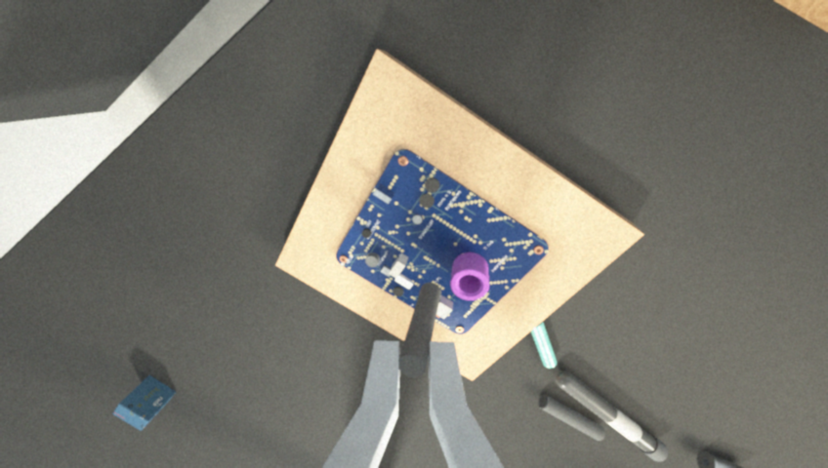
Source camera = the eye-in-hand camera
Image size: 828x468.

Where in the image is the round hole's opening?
[469, 285]

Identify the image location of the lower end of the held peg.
[430, 290]

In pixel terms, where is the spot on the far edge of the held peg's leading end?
[430, 298]

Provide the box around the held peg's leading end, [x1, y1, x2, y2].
[421, 282, 440, 298]

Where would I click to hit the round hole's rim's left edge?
[458, 283]

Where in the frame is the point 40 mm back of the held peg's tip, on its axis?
[415, 350]

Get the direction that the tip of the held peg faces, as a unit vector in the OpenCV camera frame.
[0.19, -0.39, 0.90]

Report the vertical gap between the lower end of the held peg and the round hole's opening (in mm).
6.1 mm

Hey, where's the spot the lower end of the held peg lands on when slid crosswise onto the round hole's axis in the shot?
[469, 293]

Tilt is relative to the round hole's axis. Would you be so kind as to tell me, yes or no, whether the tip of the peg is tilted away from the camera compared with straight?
Yes

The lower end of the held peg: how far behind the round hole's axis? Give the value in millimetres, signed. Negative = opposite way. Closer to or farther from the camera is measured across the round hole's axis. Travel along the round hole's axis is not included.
1.7

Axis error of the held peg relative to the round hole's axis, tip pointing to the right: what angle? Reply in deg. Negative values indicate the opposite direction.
1

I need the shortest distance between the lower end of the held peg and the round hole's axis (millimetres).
18.1 mm
